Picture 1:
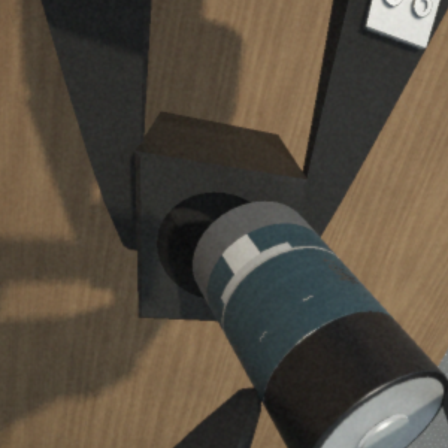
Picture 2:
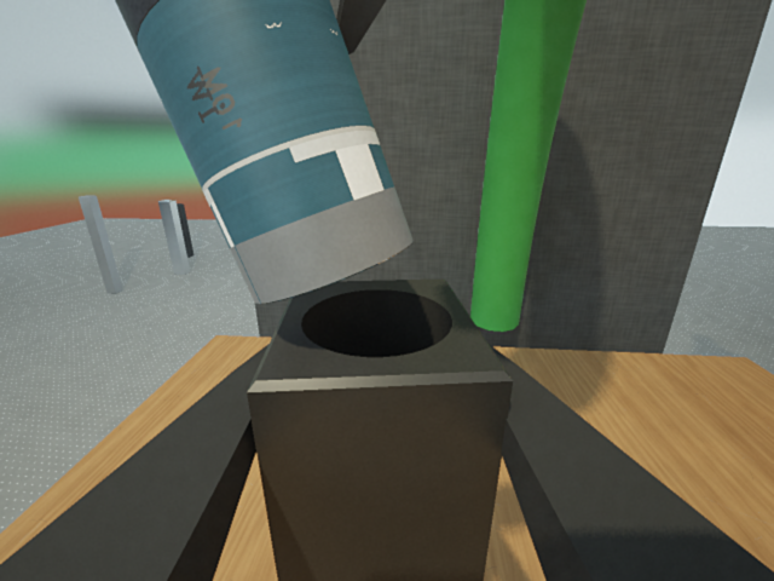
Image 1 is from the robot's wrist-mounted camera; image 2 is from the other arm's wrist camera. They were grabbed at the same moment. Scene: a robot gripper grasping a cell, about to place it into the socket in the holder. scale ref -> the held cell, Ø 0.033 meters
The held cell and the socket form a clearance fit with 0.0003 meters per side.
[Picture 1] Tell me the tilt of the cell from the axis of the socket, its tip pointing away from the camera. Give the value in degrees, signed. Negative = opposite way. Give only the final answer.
-13
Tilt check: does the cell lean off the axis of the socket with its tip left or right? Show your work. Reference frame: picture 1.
Tip at (254, 256)
50 mm back along its center line: (351, 392)
If it were straight, that would be at (277, 372)
The difference has a component of 77.8 px right
At about 5.22 px/mm, that's 77.8 / 5.22 = 14.9 mm
Its back end leans asin(14.9 / 50) = 17° that way, so its tip points left
Final answer: left
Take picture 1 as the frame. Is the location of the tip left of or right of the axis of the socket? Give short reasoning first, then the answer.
Tip at (254, 256), socket at (220, 249)
Gap along the axis ≈ 12.9 mm
Pushed straight in, it lands at (251, 238)
Its miss has a component of 32.3 px right
Scale that way ≈ 3.55 px/mm
Offset = 32.3 / 3.55 = 9.1 mm
Final answer: right
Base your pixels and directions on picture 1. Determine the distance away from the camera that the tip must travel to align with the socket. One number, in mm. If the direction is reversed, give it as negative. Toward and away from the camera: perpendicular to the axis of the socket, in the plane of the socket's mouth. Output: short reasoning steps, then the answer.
Picture 1: tip at (254, 256), socket at (220, 249)
Picture 2: tip at (335, 269), socket at (377, 316)
Let g be the gap along the axis, d the offset away from picture 1's camera, and s the offset to the right in picture 1
s ≈ 9.1 mm
In picture 1 it looks 1.8 mm out along the axis: 0.39 g + 0.92 d - 0.08 s = 1.8
In picture 2 it looks 9.5 mm out along the axis: 0.9 g + 0.43 d - 0.1 s = 9.5
Solving: g = 12.9 mm, d = -2.7 mm
Final answer: 2.7
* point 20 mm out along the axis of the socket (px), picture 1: (221, 281)
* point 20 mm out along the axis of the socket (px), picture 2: (376, 229)
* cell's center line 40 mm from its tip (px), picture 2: (251, 60)
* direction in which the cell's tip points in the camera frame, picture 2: [0.34, 0.92, 0.21]
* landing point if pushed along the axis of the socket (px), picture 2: (338, 327)
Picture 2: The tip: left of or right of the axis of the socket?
left
